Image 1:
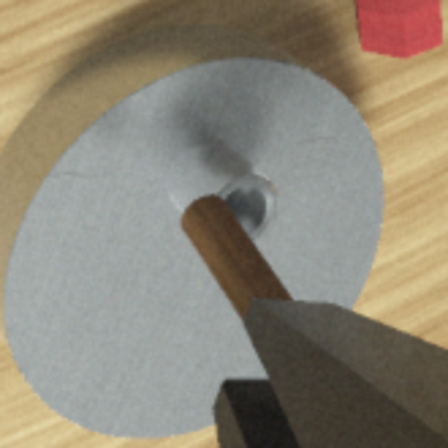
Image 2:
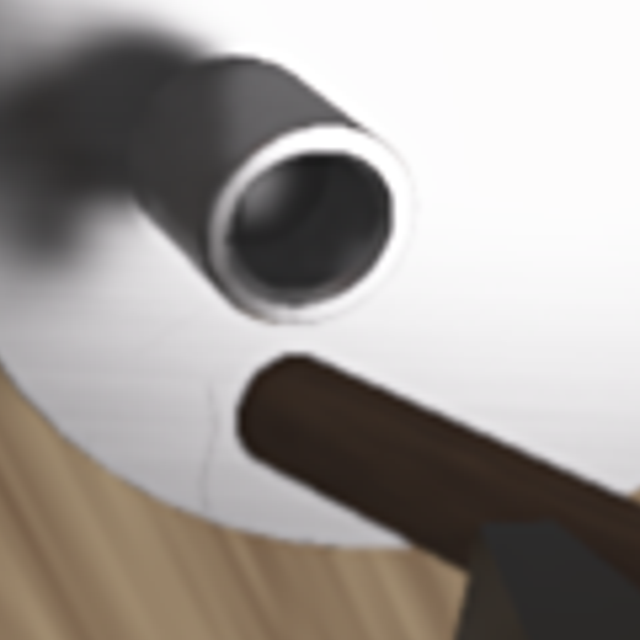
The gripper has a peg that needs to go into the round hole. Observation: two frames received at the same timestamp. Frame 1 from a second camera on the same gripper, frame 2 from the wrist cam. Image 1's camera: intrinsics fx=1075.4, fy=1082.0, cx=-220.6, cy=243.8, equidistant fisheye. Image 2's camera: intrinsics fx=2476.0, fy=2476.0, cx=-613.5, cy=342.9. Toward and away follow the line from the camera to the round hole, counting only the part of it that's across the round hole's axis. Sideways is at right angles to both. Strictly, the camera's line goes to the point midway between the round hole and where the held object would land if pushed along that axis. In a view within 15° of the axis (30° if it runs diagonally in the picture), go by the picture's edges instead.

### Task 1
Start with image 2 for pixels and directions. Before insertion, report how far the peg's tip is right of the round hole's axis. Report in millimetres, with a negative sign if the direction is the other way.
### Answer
-8.4

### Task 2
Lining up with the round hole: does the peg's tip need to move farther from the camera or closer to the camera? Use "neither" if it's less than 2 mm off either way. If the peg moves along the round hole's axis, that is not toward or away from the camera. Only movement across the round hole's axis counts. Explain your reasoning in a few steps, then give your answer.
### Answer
Image 2: tip at (282, 407), round hole at (311, 228)
Image 1: tip at (201, 212), round hole at (244, 215)
Let g be the gap along the axis, d the offset away from image 2's camera, and s the offset to the right in image 2
s ≈ -8.4 mm
In image 2 it looks 6.3 mm out along the axis: 0.53 g + 0.85 d + 0.04 s = 6.3
In image 1 it looks -4.8 mm out along the axis: 0.67 g - 0.15 d + 0.73 s = -4.8
Solving: g = 3.3 mm, d = 5.8 mm
Answer: closer

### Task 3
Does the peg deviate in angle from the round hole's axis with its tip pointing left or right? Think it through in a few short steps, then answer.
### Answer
Tip at (282, 407)
20 mm back along its center line: (519, 523)
If it were straight, that would be at (431, 573)
The difference has a component of 97.5 px right
At about 19.95 px/mm, that's 97.5 / 19.95 = 4.9 mm
Its tail end leans asin(4.9 / 20) = 14° that way, so its tip points left
Answer: left
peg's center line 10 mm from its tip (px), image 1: (234, 261)
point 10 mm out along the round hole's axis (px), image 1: (276, 249)
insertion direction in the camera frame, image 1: [-0.12, -0.48, 0.87]
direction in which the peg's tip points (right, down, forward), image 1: [-0.21, -0.67, 0.71]
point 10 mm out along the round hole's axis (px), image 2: (384, 294)
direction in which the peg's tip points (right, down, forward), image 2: [-0.28, -0.28, 0.92]
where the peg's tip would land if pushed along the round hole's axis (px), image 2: (260, 383)
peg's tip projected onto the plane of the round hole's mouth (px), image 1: (190, 201)

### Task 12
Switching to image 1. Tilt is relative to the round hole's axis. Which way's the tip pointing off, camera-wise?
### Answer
Toward the camera.

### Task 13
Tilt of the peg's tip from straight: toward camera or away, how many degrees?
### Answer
Toward, 13°
